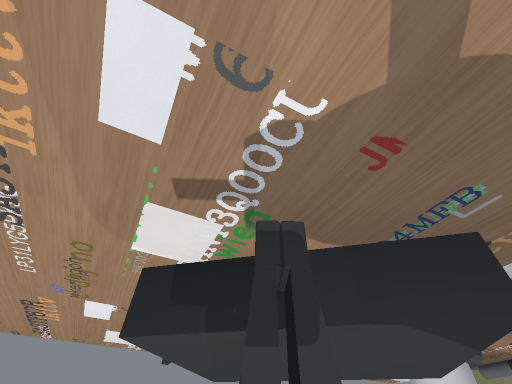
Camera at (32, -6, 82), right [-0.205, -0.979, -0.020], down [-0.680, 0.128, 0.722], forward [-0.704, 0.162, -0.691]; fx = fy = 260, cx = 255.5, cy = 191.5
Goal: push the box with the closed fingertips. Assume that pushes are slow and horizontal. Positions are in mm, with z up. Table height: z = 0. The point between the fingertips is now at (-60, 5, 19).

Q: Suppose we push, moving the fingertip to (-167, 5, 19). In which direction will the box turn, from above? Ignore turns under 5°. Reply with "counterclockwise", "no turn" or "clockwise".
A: no turn

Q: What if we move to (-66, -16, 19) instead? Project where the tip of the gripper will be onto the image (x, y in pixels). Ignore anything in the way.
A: (328, 238)

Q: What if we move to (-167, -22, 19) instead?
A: (337, 316)

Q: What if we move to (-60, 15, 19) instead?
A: (254, 236)
